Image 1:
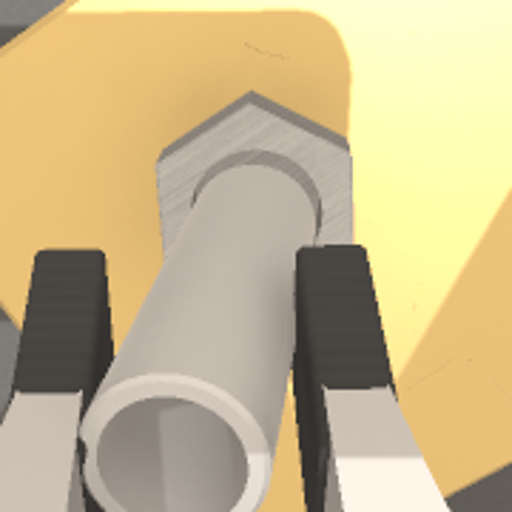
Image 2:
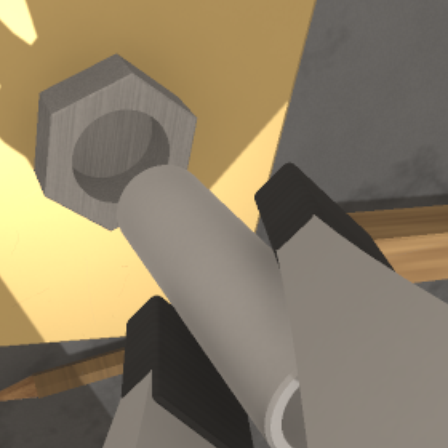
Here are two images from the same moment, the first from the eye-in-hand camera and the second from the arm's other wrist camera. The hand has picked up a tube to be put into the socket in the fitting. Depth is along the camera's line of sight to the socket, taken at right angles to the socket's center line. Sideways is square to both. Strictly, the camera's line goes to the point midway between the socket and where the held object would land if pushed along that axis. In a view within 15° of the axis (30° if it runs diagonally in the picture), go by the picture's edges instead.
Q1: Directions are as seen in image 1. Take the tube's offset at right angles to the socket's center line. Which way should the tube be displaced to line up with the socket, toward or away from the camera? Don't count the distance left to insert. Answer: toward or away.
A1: away
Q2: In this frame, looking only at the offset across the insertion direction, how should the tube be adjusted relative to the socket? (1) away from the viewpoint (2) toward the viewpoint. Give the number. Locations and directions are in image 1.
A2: 1
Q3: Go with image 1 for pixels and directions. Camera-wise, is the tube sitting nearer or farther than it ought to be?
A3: nearer
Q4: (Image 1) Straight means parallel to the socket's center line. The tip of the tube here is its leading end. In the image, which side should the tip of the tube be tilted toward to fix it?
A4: Left
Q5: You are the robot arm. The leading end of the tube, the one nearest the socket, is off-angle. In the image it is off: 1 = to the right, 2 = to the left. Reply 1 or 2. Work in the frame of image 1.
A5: 1
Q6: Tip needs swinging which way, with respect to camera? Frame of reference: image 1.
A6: Away from the camera.
